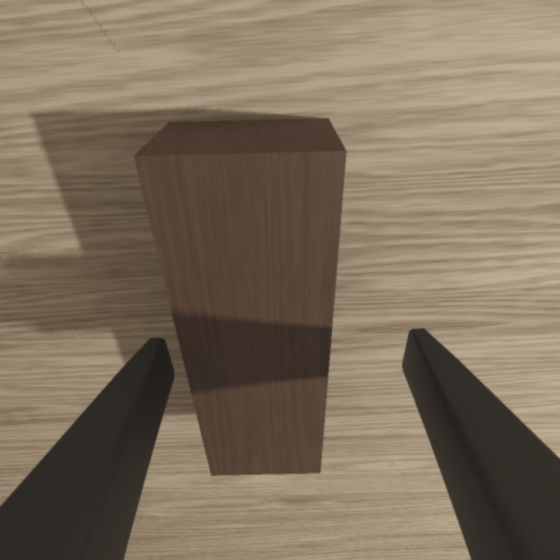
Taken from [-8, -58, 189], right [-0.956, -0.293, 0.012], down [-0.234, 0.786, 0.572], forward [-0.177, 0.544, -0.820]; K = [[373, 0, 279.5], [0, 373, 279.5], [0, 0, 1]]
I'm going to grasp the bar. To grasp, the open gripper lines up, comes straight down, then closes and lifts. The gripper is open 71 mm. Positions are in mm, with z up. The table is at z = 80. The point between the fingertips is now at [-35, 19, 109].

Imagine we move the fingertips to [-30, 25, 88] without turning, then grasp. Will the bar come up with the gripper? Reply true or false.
true
